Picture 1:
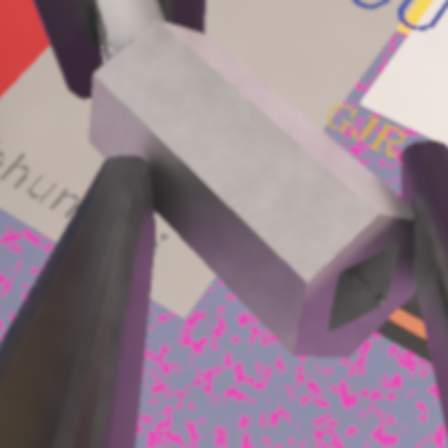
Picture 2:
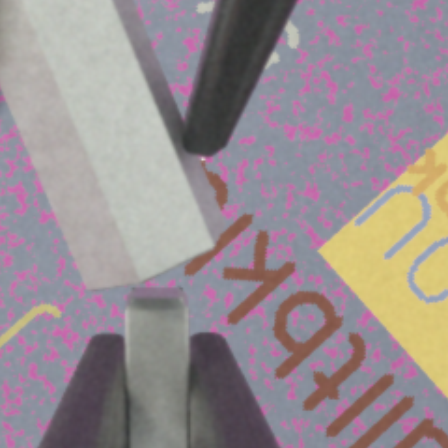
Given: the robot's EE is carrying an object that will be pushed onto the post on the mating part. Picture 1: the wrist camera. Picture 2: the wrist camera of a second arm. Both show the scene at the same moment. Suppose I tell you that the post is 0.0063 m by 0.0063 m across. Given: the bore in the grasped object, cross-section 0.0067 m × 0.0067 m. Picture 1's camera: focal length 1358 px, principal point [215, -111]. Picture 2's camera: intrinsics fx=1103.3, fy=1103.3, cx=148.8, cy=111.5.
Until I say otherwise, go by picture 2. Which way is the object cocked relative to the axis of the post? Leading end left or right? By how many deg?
21.9° right

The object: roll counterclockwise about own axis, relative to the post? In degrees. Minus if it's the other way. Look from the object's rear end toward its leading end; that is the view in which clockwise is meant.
-12.9

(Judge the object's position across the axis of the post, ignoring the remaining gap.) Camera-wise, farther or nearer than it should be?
Nearer

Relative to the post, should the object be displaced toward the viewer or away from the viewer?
Away from the viewer

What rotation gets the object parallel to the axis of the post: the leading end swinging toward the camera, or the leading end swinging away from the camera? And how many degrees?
0.8° toward

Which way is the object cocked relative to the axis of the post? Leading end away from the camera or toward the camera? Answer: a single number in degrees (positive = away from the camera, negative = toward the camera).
0.8

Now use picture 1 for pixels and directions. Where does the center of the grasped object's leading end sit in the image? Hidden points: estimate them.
[148, 86]

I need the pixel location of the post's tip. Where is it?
[144, 70]

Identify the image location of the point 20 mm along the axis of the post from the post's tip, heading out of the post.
[192, 219]

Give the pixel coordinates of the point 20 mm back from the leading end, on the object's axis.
[276, 206]

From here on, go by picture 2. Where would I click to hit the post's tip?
[156, 292]

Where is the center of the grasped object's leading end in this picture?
[159, 259]

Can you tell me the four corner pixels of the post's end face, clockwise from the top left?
[131, 286], [182, 286], [183, 298], [130, 299]

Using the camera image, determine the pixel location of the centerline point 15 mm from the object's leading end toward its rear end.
[101, 121]

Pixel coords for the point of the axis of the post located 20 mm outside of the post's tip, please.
[154, 96]

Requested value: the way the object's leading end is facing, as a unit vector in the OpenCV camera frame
[0.38, 0.92, 0.08]

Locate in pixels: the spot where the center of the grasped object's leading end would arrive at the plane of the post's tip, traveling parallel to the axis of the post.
[159, 295]

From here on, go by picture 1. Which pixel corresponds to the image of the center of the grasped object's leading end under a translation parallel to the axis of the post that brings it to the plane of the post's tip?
[140, 61]

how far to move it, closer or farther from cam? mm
farther, 1.4 mm
